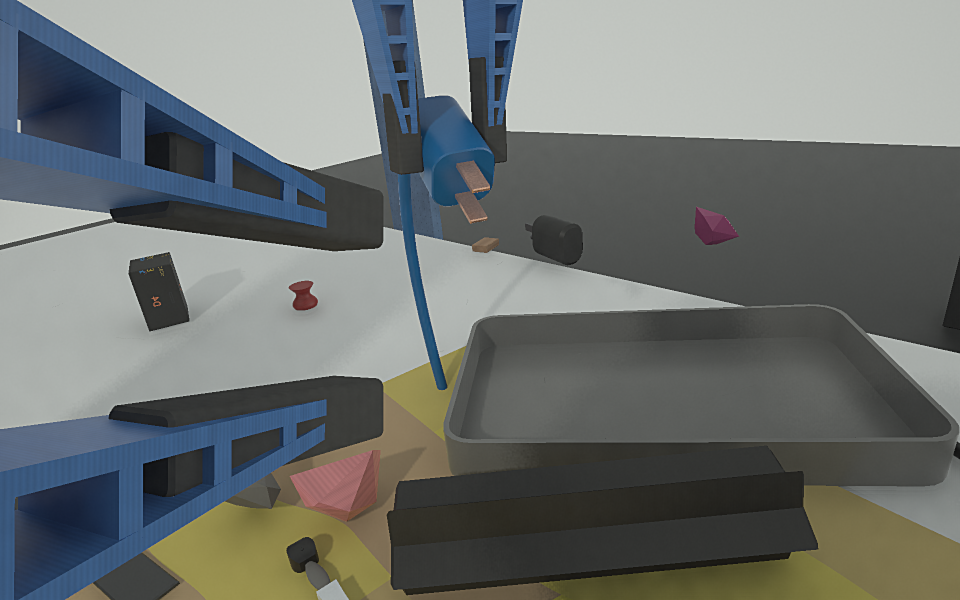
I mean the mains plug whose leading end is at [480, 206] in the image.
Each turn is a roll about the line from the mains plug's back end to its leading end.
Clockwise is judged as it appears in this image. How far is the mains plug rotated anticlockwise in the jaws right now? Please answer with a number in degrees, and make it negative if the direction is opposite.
6

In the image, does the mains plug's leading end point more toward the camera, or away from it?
Toward

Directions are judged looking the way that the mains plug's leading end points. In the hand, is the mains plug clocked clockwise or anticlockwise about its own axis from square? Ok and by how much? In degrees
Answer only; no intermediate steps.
Clockwise, 6°

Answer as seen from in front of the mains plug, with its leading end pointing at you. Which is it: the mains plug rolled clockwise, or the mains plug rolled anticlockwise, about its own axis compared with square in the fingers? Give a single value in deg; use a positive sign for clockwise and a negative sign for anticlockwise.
-6

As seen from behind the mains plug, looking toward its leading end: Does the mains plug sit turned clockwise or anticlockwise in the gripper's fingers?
Clockwise
